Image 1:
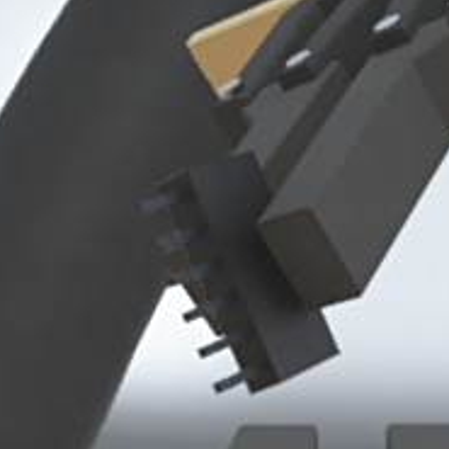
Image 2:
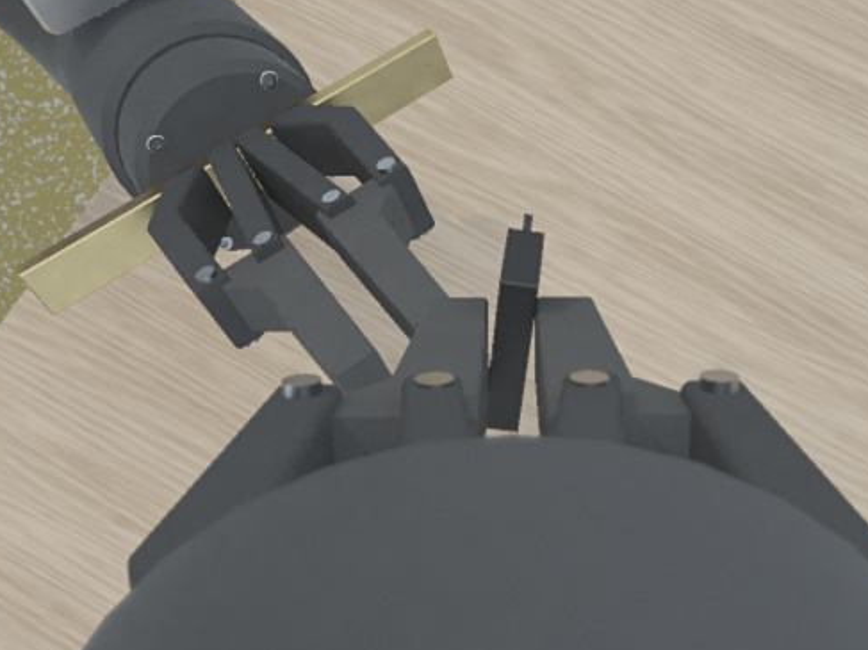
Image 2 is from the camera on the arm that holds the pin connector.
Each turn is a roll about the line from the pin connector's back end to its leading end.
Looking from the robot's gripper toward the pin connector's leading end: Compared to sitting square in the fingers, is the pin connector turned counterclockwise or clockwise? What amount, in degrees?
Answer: 6° clockwise
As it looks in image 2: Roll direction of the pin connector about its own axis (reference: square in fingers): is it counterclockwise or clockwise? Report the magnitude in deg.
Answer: 6° clockwise
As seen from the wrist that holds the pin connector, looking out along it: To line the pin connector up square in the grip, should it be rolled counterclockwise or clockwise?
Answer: counterclockwise
